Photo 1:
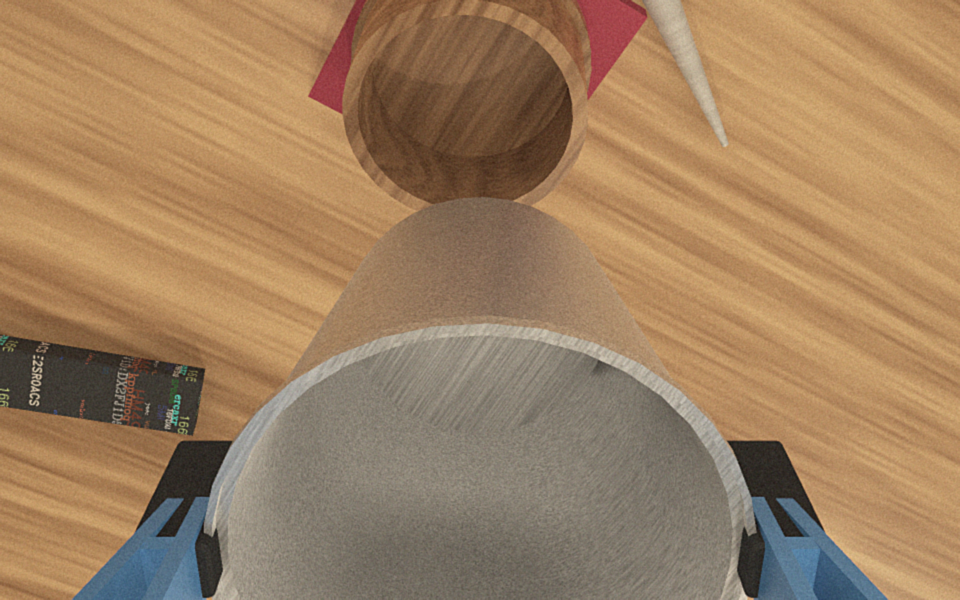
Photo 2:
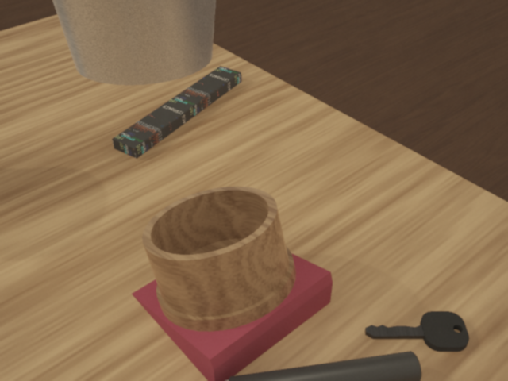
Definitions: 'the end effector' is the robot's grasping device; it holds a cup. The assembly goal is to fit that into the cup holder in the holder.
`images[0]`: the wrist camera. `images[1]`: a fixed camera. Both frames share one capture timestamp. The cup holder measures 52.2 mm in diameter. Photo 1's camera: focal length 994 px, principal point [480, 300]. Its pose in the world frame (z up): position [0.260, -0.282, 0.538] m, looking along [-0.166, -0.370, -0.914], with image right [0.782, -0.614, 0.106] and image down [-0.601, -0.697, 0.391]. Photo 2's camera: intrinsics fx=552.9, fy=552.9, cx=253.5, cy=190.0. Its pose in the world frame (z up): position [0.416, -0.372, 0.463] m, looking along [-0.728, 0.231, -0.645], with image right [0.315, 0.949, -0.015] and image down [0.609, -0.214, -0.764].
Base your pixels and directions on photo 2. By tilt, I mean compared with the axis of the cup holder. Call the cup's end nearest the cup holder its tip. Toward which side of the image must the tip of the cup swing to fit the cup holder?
Right
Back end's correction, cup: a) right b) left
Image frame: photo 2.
b
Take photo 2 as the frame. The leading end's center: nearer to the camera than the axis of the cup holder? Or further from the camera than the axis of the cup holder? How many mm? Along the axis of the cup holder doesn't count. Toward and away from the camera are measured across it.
Nearer, 3.8 mm
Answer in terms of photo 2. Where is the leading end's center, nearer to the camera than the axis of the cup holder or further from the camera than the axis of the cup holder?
Nearer
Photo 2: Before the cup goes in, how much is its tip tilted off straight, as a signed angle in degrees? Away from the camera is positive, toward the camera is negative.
+9°
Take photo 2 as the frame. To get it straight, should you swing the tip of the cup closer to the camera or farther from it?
closer
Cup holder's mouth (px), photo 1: [464, 118]
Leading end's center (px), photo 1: [480, 322]
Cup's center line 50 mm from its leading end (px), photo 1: [480, 482]
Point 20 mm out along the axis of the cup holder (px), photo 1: [460, 160]
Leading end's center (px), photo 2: [145, 58]
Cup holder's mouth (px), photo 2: [209, 219]
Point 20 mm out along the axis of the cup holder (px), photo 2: [197, 178]
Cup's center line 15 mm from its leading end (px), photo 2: [139, 17]
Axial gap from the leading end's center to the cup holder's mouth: 73.5 mm
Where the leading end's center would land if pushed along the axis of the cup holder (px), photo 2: [195, 228]
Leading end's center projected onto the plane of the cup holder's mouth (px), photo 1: [492, 131]
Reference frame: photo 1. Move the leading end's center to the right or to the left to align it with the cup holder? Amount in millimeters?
Left, 7.1 mm
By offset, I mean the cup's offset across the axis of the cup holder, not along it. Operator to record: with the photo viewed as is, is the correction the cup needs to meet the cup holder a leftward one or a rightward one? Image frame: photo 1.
Leftward
